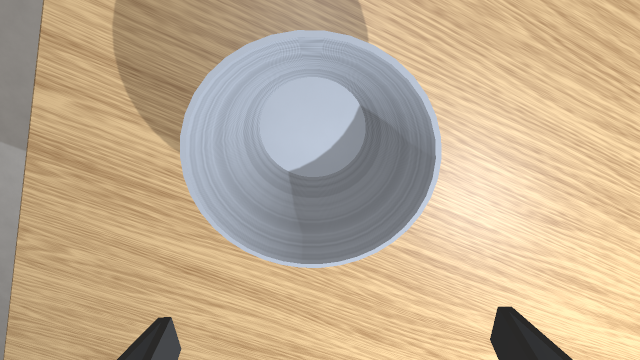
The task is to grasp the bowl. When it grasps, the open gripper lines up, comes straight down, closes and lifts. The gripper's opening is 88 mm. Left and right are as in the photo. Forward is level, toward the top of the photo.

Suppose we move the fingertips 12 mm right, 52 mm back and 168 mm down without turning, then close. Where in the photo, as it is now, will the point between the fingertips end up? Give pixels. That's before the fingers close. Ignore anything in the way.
(342, 190)

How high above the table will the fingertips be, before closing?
43 mm

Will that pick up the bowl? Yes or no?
No

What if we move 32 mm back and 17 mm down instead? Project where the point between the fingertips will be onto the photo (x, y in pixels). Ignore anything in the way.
(330, 352)
